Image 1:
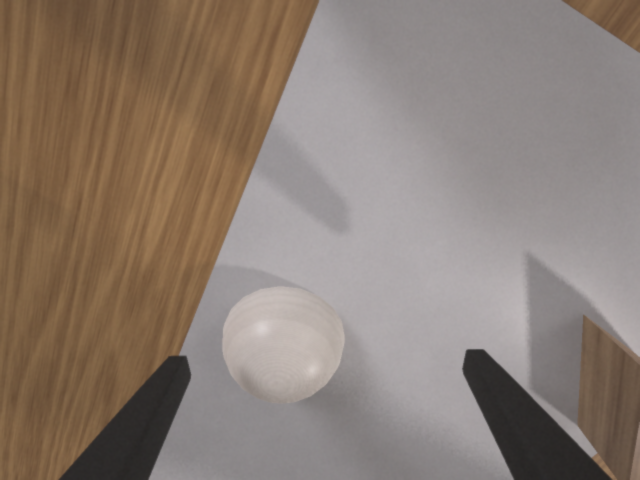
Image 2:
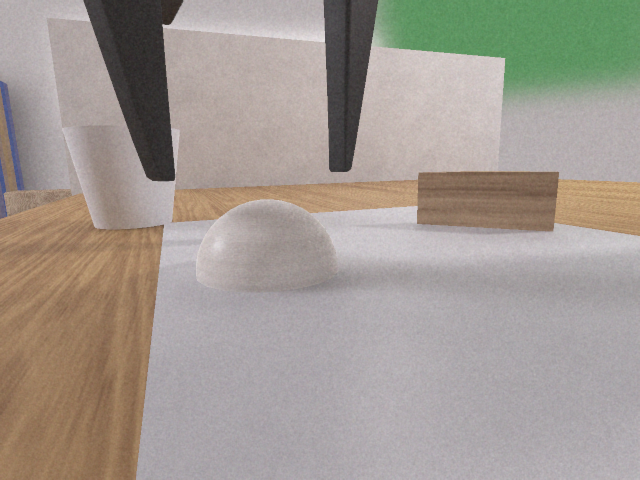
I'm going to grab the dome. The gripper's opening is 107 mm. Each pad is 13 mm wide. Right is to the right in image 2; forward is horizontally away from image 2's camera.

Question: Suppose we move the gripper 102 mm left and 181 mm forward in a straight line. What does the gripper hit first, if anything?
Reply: The cup
